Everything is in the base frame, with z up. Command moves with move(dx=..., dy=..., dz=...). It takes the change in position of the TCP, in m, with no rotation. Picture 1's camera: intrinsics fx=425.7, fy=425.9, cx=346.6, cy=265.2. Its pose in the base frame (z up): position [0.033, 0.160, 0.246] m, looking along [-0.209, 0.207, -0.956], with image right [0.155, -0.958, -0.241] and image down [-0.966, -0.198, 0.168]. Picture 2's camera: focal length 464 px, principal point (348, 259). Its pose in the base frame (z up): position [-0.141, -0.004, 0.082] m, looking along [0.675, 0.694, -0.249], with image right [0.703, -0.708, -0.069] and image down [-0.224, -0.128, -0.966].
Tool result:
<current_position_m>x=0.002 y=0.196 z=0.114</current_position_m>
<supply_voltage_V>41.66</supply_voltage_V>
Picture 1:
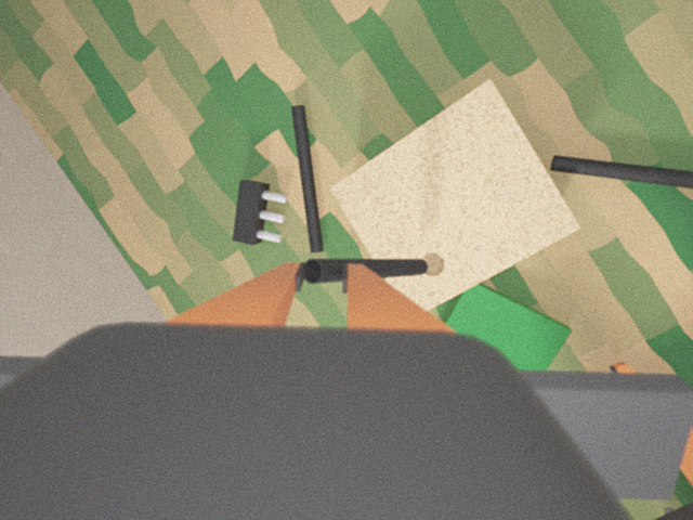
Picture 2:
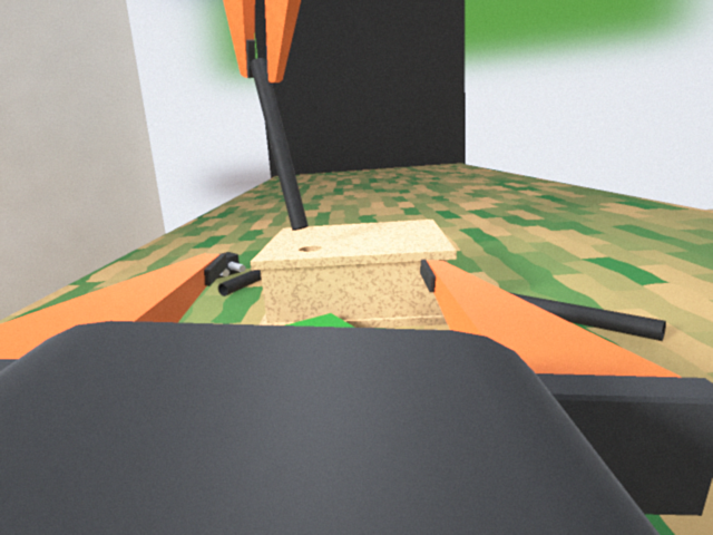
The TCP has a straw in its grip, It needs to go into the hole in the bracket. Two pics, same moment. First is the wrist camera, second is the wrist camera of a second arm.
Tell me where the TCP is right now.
x=0.002 y=0.196 z=0.114
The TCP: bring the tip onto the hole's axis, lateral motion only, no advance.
move(dx=0.001, dy=-0.005, dz=0.000)
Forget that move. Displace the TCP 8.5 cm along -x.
move(dx=-0.085, dy=0.000, dz=0.000)
